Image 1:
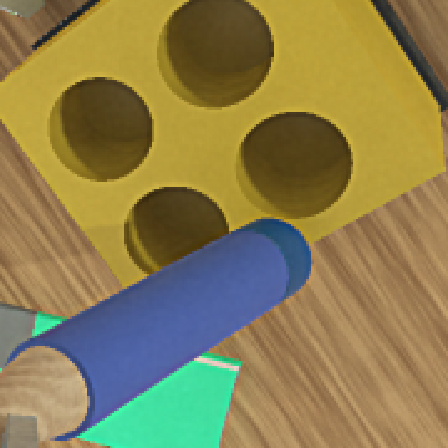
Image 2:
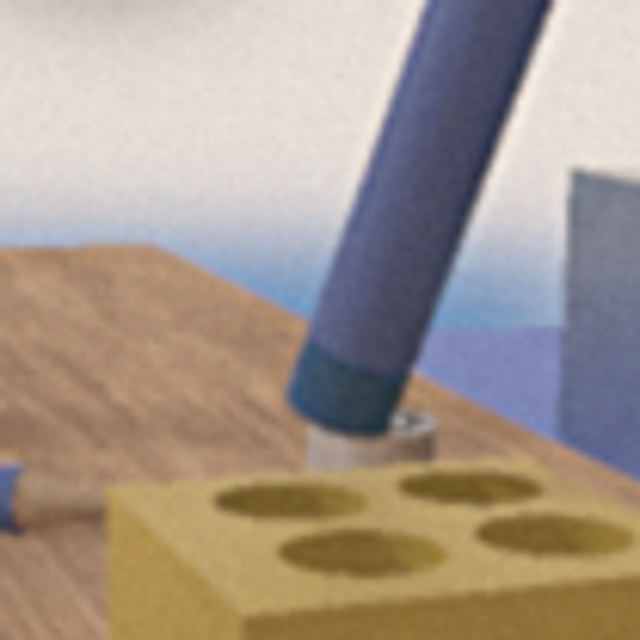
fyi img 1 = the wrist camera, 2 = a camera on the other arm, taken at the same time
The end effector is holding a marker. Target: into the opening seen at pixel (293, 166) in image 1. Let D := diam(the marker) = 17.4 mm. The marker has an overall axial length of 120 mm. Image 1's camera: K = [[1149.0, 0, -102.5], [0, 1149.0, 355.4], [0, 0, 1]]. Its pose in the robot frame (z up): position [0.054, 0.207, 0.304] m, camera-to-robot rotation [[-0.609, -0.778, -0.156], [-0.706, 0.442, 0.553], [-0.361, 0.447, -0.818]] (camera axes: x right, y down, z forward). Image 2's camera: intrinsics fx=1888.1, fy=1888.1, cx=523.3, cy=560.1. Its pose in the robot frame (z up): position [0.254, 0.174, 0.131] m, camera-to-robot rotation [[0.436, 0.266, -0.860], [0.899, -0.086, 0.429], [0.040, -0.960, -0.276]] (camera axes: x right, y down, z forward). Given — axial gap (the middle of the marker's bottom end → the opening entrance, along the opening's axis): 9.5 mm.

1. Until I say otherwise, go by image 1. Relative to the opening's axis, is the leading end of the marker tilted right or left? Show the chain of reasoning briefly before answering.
Leading end at x=273, y=257
50 mm back along its center line: x=149, y=330
If it were straight, that would be at x=246, y=366
The difference has a component of 103.0 px left
At about 5.86 px/mm, that's 103.0 / 5.86 = 17.6 mm
Its back end leans asin(17.6 / 50) = 21° that way, so its leading end points right
Final answer: Right

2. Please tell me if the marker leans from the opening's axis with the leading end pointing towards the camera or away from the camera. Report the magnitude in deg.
Away, 1°

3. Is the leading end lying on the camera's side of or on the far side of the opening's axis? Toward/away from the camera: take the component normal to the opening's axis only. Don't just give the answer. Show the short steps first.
Image 1: leading end at x=273, y=257, opening at x=293, y=166
Image 2: leading end at x=335, y=417, opening at x=291, y=501
Let g be the gap along the axis, d the offset away from image 1's camera, and s the offset to the right in image 1
s ≈ 0.6 mm
In image 1 it looks 18.9 mm out along the axis: 0.31 g + 0.95 d = 18.9
In image 2 it looks 13.0 mm out along the axis: 0.97 g + 0.22 d + 0.11 s = 13.0
Solving: g = 9.5 mm, d = 16.8 mm
Final answer: Far side

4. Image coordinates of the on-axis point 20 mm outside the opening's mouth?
x=284, y=198

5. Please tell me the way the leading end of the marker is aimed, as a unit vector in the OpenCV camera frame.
[0.66, -0.32, 0.68]

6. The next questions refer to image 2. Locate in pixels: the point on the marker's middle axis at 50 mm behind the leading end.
x=448, y=112

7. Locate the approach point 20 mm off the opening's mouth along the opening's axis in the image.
x=292, y=367

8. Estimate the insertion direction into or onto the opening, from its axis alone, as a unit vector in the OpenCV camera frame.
[-0.04, 0.96, 0.28]

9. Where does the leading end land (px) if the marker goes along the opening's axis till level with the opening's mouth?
x=335, y=476

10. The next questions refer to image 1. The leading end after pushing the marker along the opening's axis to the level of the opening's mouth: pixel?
x=277, y=240
